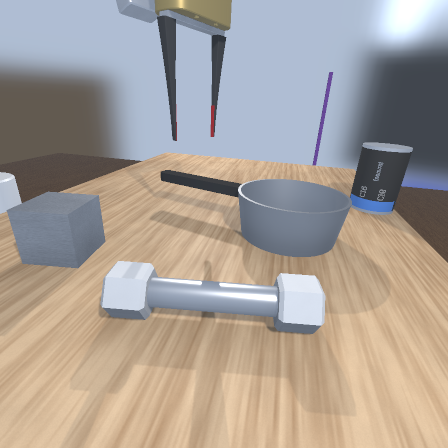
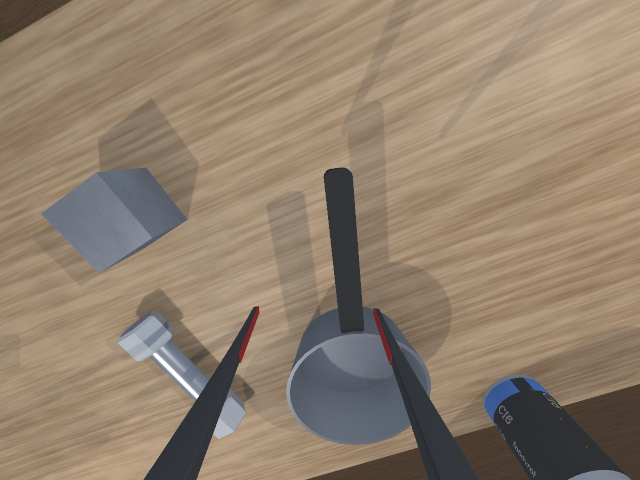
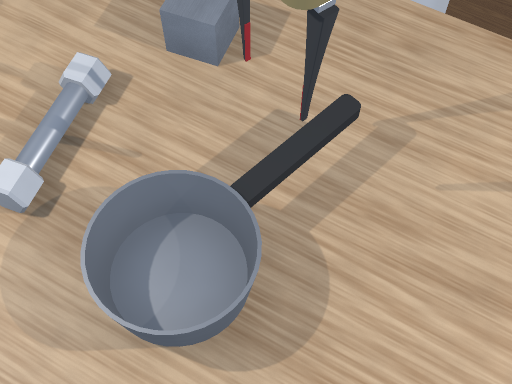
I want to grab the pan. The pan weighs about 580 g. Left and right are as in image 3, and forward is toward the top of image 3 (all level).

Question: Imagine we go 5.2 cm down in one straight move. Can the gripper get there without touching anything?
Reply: Yes
